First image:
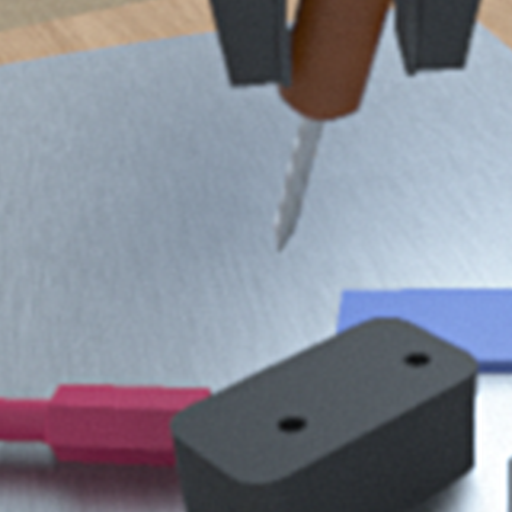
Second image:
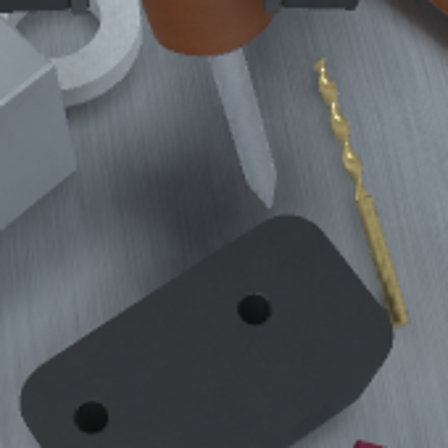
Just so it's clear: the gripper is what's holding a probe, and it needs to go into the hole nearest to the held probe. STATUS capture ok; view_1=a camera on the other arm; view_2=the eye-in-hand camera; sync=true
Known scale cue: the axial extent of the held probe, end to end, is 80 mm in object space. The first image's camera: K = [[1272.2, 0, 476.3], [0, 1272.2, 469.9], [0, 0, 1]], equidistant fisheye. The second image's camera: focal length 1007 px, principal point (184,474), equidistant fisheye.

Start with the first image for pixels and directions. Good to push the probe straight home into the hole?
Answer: Not yet. Tilt the probe's top 14° left and 15° farther from the camera, pivoting on its tip. Shift the probe 1.4 mm farther from the camera. Then guide it straight in.
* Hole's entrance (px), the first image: (291,424)
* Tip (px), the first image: (278,252)
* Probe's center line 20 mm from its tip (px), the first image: (305,147)
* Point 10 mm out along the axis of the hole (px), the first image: (286,373)
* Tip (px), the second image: (269,206)
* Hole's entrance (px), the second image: (254,308)
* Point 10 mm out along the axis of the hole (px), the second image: (259,284)
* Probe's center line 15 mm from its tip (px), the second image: (244,116)
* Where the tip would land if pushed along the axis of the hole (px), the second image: (251,299)
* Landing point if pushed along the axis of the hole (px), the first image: (295,428)
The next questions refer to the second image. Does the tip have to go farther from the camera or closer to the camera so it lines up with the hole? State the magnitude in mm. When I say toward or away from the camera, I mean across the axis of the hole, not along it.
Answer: 1.3 mm closer
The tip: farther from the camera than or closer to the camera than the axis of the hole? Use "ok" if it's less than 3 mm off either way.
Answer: ok
